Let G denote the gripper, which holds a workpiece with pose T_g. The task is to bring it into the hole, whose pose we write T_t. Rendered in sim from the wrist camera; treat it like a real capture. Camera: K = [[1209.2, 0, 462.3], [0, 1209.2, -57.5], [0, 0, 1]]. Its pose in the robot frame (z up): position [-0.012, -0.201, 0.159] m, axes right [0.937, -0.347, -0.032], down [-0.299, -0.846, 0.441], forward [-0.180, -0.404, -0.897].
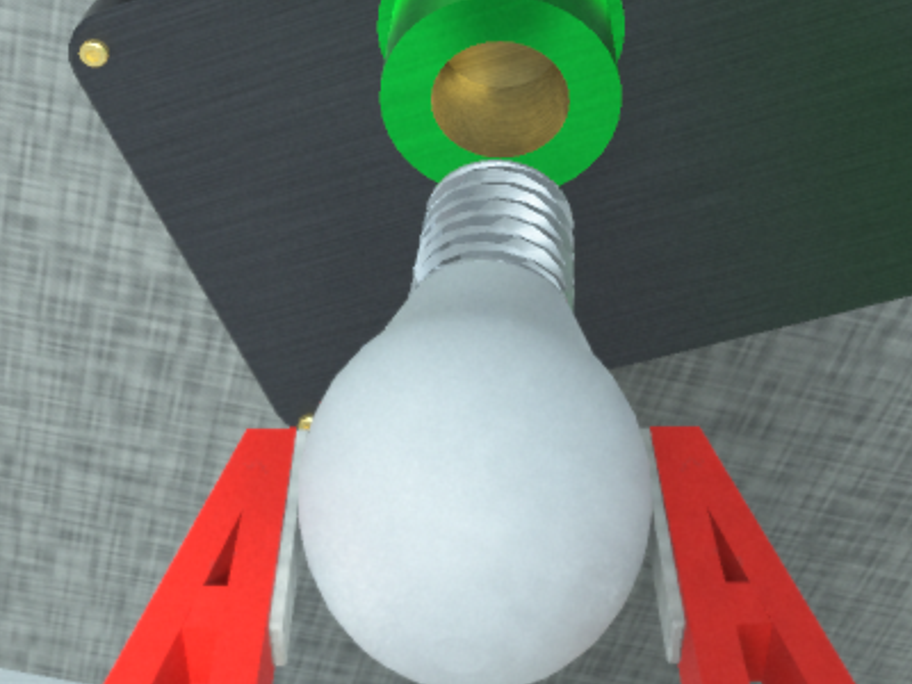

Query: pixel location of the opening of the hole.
(500, 101)

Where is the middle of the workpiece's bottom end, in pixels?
(499, 216)

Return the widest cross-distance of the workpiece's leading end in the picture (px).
137

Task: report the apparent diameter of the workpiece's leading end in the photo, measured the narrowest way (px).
108

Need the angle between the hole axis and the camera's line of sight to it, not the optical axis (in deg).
34

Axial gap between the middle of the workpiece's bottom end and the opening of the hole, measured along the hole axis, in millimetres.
22.9 mm

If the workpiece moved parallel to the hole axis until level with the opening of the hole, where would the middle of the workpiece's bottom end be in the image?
(500, 102)

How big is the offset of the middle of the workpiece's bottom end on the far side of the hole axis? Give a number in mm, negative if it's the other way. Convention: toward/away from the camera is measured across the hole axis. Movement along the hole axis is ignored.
0.2

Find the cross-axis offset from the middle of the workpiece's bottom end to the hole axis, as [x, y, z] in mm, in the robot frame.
[0.1, 0.2, 0.0]

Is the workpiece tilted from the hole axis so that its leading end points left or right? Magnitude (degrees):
3 degrees right

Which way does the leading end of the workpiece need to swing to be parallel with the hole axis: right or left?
Left

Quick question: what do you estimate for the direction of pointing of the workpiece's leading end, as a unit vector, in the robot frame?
[0.05, -0.02, -1.00]
